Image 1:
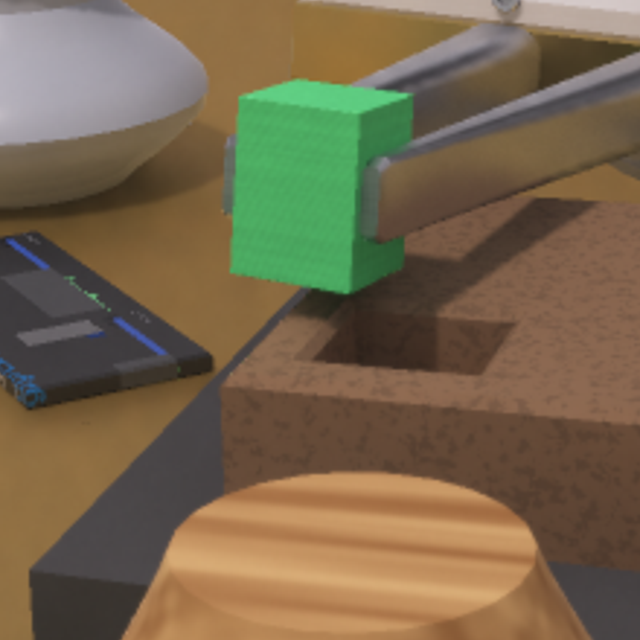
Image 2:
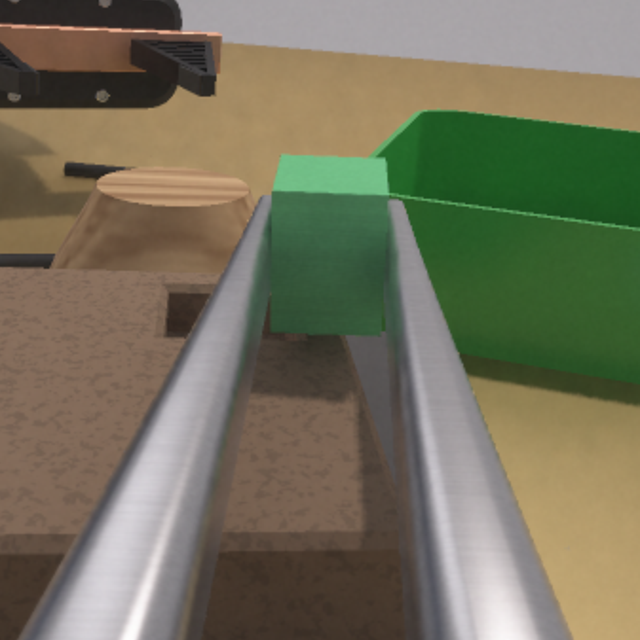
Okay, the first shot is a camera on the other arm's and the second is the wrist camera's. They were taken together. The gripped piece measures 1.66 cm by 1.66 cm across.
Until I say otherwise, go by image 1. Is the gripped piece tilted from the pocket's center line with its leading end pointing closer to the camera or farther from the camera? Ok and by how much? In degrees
4.0 degrees closer

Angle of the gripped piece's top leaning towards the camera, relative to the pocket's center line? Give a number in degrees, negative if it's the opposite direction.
-4.0

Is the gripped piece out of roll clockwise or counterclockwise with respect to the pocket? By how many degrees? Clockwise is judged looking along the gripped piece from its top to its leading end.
8.2 degrees clockwise

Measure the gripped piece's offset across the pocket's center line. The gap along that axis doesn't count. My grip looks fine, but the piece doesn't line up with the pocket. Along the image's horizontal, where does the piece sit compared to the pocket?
To the left of it.

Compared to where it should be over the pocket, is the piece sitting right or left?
left

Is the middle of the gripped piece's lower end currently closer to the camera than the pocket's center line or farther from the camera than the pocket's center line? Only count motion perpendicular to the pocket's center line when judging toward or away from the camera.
farther

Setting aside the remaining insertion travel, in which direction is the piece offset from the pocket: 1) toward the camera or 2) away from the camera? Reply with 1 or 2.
2

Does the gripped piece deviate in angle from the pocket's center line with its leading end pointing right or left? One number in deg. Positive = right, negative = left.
-4.6

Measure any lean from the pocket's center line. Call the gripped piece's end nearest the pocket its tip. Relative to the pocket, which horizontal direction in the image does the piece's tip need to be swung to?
Right
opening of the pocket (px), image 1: [412, 334]
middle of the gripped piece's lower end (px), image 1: [317, 270]
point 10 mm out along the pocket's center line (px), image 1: [411, 257]
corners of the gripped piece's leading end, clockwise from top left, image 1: [230, 273], [288, 247], [403, 267], [349, 294]
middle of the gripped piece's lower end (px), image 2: [327, 309]
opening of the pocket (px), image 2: [230, 310]
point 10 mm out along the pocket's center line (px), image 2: [233, 253]
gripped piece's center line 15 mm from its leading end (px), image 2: [330, 221]
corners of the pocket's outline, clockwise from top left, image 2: [168, 285], [288, 288], [298, 337], [163, 334]
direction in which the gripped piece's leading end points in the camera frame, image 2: [-0.03, 0.94, 0.35]
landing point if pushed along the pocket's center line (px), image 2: [325, 333]
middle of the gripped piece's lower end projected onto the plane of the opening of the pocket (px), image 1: [318, 302]
